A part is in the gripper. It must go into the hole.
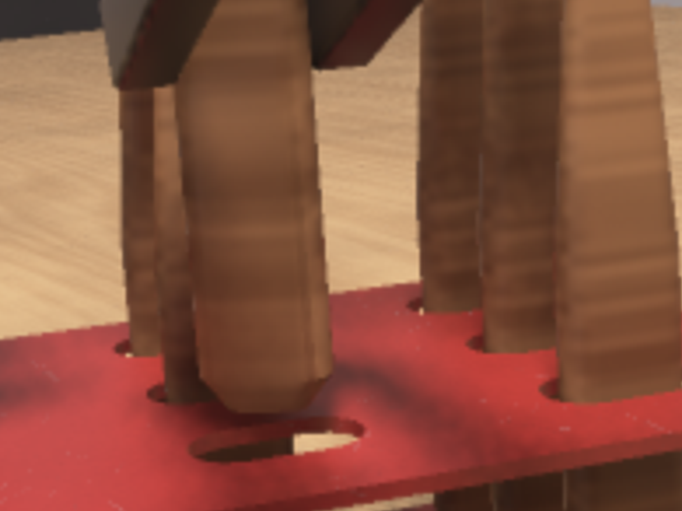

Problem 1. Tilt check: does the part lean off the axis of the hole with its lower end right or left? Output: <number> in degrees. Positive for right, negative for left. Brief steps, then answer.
Lower end at [269, 405]
30 mm back along its center line: [247, 144]
If it were straight, that would be at [248, 143]
The difference has a component of 1.1 px left
At about 9.16 px/mm, that's 1.1 / 9.16 = 0.1 mm
Its back end leans asin(0.1 / 30) = 0° that way
Answer: 0
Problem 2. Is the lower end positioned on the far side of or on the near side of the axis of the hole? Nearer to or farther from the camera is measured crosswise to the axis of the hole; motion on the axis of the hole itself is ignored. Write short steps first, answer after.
Lower end at [269, 405], hole at [276, 438]
Gap along the axis ≈ 2.1 mm
Pushed straight in, it lands at [270, 423]
Its miss has a component of 15.7 px to the far side
Scale that way ≈ 2.77 px/mm
Offset = 15.7 / 2.77 = 5.7 mm
Answer: Far side
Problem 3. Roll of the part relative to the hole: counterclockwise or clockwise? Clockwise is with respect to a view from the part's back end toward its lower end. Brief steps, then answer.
Across its lower end, its midline runs from [229, 406] to [309, 405]
Matched to the hole, that would run from [229, 412] to [308, 399]
So it's rolled about 27° clockwise
Answer: Clockwise
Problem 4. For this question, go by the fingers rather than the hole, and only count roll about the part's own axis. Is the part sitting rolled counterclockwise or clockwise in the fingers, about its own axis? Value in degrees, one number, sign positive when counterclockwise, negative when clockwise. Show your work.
Across its lower end, its midline runs from [229, 406] to [309, 405]
Square in the fingers, that would run from [229, 412] to [308, 399]
So it's rolled about 27° clockwise
Answer: -27
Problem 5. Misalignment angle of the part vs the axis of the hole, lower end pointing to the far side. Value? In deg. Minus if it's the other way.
2
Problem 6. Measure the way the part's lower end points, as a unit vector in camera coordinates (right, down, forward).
[0.07, 0.97, 0.22]
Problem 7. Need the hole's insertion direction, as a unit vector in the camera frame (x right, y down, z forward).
[0.07, 0.98, 0.19]
